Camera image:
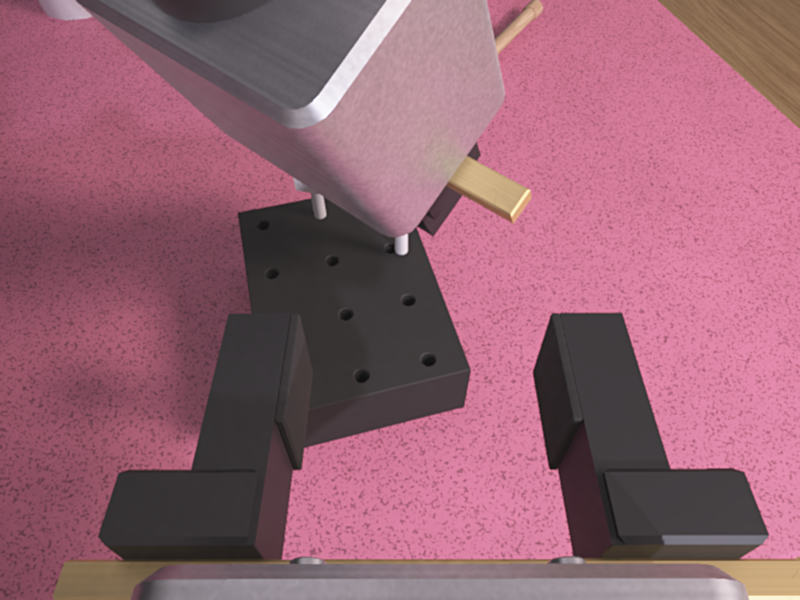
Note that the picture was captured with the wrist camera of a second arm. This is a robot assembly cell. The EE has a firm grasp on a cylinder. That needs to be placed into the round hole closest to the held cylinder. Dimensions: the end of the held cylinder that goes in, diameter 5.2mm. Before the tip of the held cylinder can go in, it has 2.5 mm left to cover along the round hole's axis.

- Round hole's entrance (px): (390, 248)
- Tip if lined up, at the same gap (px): (390, 244)
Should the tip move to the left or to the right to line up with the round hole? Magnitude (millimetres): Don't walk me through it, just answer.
4 mm left
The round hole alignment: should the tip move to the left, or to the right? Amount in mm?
4 mm left
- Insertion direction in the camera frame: [0.01, 0.58, 0.82]
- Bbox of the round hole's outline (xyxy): [384, 243, 397, 253]
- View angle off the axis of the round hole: 40.3°
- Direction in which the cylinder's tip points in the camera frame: [0.00, 0.61, 0.79]
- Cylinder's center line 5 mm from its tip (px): (401, 242)
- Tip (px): (401, 250)
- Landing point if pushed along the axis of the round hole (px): (401, 254)
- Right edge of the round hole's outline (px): (397, 248)
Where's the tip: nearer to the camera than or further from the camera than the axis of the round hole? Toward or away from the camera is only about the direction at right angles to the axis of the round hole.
Nearer
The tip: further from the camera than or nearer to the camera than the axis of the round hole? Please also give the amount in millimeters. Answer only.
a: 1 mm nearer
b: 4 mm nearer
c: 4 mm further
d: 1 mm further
b
